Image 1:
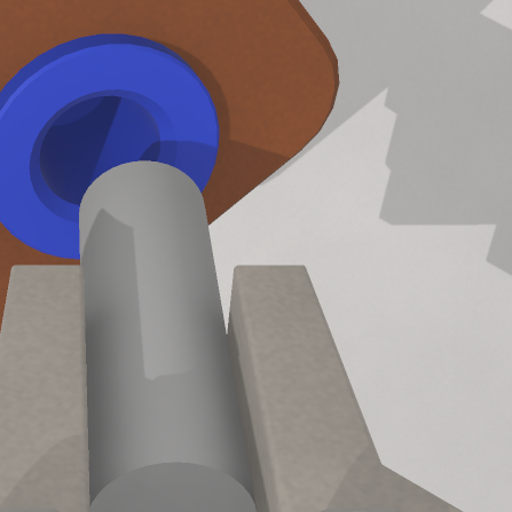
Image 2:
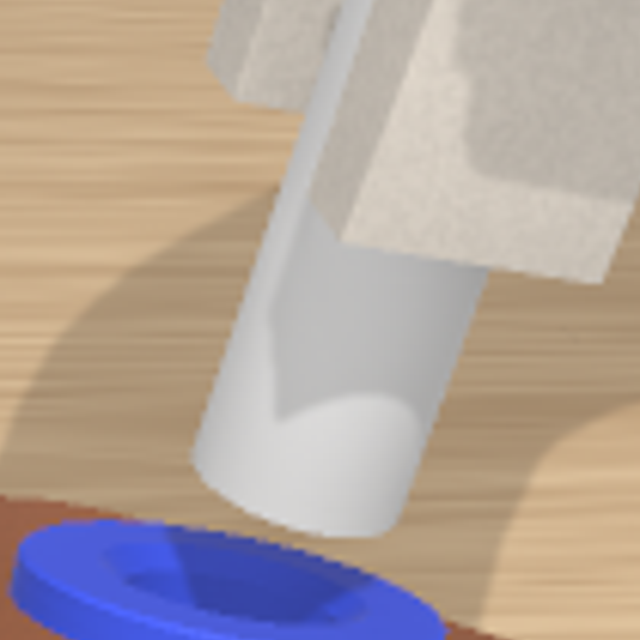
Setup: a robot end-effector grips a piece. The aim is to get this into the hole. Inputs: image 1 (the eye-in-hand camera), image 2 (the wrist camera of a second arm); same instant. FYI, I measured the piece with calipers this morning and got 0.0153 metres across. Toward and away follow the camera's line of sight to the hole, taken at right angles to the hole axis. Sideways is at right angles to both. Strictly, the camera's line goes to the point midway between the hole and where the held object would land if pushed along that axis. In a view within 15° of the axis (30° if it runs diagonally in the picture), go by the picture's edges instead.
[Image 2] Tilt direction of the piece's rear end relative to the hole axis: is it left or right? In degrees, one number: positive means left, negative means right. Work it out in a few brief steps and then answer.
Leading end at (296, 482)
10 mm back along its center line: (339, 358)
If it were straight, that would be at (325, 346)
The difference has a component of 16.0 px right
At about 14.47 px/mm, that's 16.0 / 14.47 = 1.1 mm
Its rear end leans asin(1.1 / 10) = 6° that way, so its leading end points left
So: -6
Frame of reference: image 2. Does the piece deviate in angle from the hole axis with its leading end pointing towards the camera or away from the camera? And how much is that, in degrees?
Away, 12°
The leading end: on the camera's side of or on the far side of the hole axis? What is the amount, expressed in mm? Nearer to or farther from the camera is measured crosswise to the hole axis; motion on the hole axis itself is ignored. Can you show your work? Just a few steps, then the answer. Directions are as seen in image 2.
Image 2: leading end at (296, 482), hole at (234, 583)
Image 1: leading end at (142, 215), hole at (104, 159)
Let g be the gap along the axis, d the offset away from image 2's camera, and s the offset to the right in image 2
s ≈ 2.7 mm
In image 2 it looks 7.8 mm out along the axis: 0.97 g + 0.24 d = 7.8
In image 1 it looks 0.8 mm across the axis (right is positive): 0.64 d - 0.77 s = 0.8
Solving: g = 6.9 mm, d = 4.5 mm
So: Far side, 4.5 mm
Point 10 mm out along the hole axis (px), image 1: (126, 201)
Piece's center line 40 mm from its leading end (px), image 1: (164, 445)
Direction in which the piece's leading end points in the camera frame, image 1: [0.00, -0.61, 0.79]
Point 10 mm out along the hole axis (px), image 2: (264, 445)
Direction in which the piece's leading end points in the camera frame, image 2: [-0.32, 0.88, 0.36]
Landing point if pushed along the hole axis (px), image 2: (275, 576)
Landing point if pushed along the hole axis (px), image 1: (126, 186)
